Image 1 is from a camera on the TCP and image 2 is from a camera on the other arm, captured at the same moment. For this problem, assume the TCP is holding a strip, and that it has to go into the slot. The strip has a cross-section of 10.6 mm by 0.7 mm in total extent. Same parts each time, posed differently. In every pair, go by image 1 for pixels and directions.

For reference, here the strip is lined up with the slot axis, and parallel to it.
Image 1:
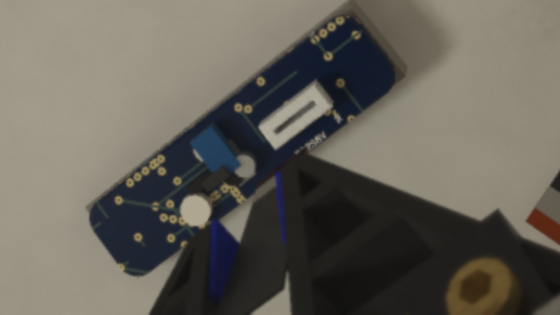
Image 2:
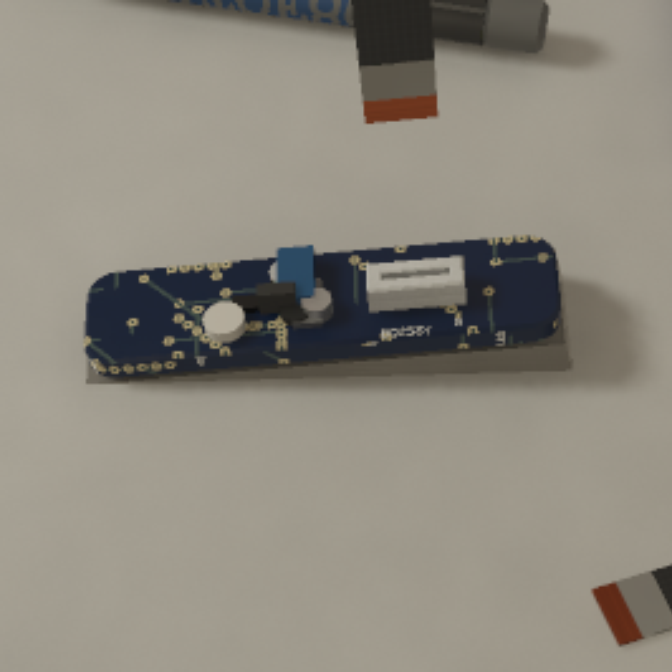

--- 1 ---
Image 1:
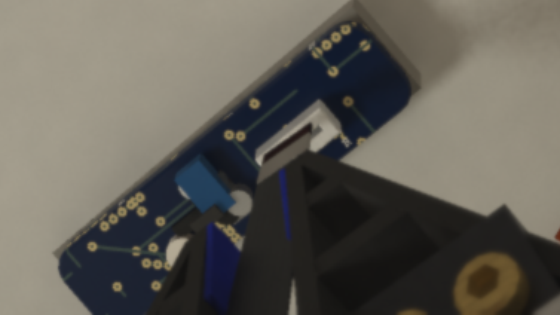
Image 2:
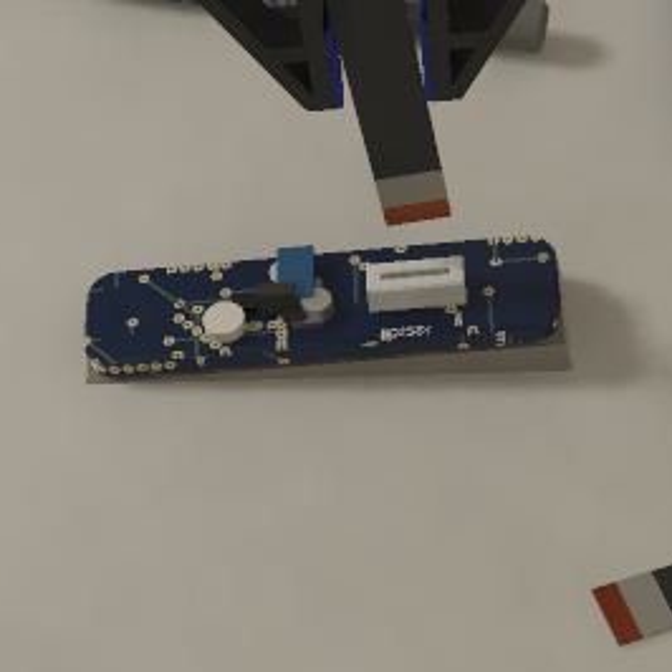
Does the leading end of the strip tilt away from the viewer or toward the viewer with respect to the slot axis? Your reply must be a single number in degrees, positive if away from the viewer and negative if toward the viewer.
-4.7
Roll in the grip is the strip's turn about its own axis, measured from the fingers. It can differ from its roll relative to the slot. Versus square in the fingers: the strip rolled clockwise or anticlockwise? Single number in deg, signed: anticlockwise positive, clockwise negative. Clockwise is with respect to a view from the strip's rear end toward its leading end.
0.0
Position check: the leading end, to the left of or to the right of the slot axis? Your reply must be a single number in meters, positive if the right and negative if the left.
-0.0018
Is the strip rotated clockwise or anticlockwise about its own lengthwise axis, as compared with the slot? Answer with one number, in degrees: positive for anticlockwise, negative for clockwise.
-1.5
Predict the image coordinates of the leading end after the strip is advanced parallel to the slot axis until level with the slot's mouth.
(288, 124)

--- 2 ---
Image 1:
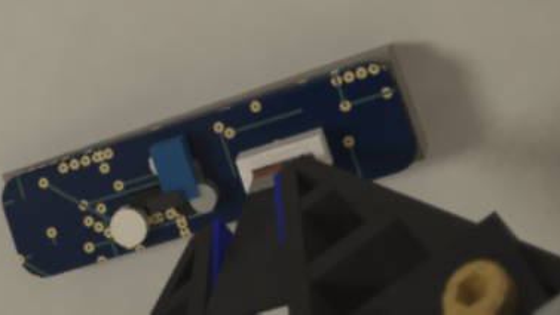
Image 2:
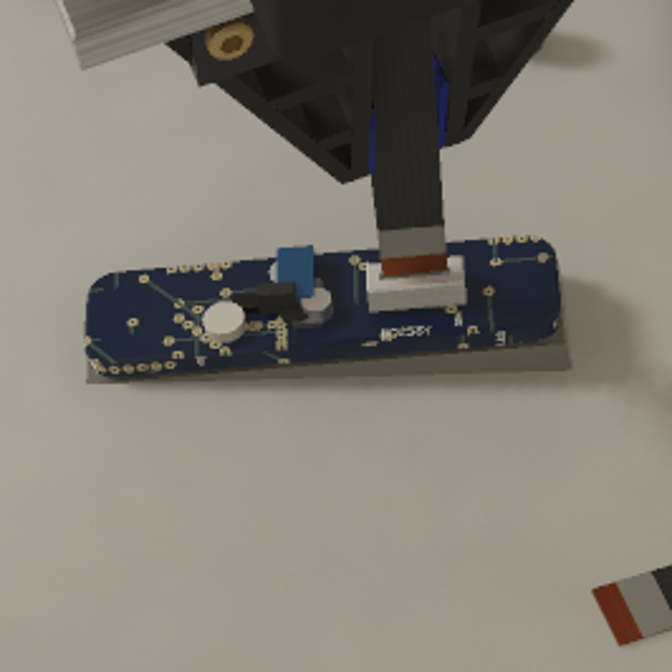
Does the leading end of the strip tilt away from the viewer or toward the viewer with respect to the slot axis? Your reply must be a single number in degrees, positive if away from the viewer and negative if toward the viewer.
-0.2
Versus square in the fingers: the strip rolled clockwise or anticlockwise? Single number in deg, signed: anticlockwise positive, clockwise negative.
-19.3
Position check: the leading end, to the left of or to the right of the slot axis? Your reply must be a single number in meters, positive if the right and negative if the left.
0.0000
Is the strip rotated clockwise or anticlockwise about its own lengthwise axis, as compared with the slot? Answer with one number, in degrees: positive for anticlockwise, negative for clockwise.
0.0
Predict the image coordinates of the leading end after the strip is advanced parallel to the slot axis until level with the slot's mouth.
(283, 165)

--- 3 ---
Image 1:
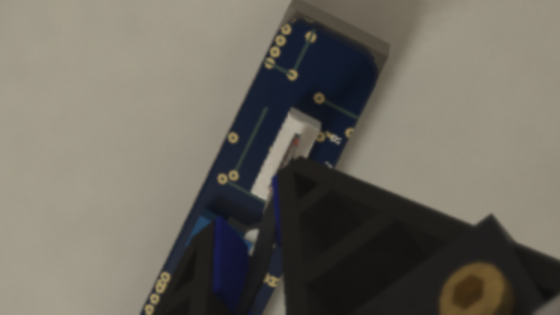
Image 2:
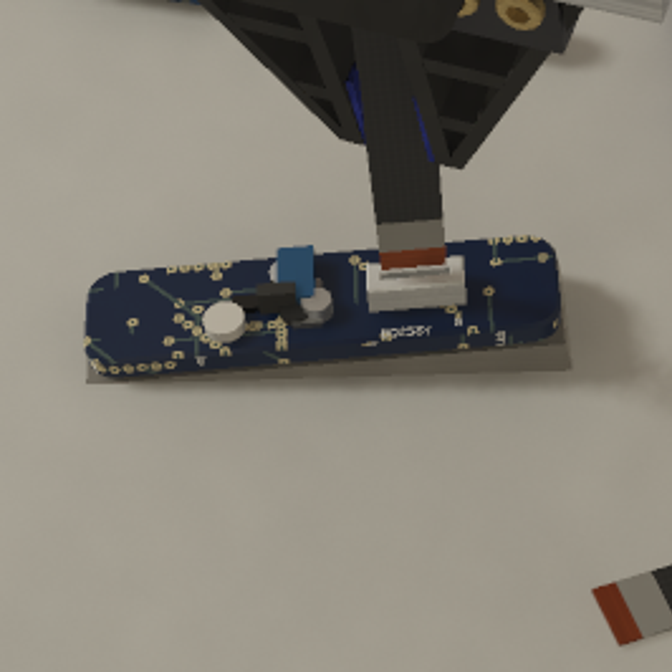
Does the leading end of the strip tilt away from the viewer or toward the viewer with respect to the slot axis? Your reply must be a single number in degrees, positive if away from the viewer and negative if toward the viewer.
-0.4
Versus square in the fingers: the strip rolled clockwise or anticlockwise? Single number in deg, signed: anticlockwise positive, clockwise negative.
25.6
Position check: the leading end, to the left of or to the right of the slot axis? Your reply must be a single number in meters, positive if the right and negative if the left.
-0.0001
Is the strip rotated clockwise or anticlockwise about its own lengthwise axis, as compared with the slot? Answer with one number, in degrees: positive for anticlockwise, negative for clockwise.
0.0
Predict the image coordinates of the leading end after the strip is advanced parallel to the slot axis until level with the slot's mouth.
(284, 162)
